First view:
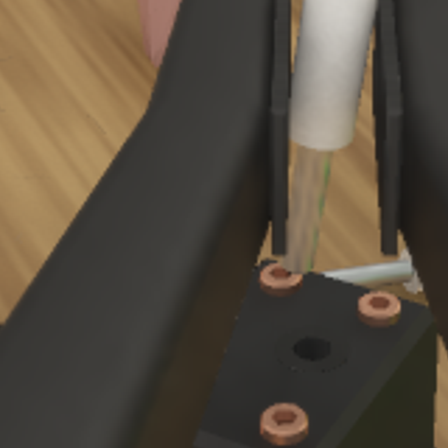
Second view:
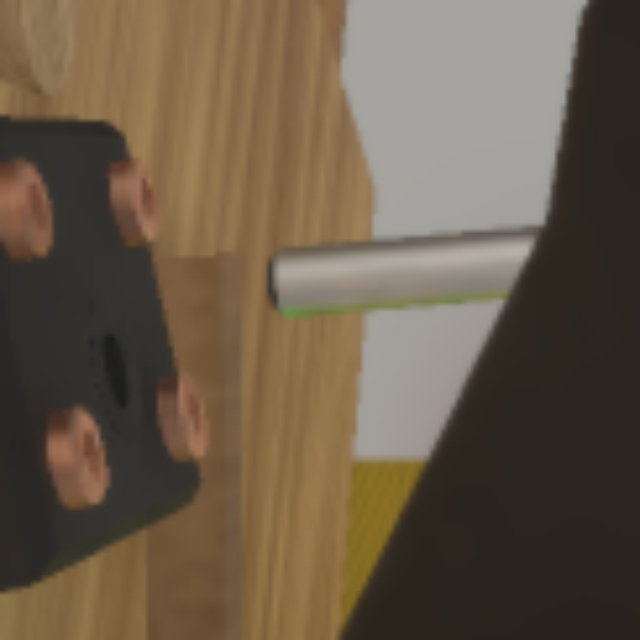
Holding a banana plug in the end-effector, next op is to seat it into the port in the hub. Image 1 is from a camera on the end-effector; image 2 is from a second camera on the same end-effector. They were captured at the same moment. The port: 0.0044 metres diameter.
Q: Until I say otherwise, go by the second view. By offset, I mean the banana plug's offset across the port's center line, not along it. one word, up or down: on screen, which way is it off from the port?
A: up
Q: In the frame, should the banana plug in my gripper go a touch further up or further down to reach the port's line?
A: down
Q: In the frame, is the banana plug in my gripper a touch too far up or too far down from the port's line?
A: up
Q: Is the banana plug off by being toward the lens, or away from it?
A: Away from the lens, 1.0 mm.
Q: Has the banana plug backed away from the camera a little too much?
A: Yes
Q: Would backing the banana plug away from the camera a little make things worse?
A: Yes
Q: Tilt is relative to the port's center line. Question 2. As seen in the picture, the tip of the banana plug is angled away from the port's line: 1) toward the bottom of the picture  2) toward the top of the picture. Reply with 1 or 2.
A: 2
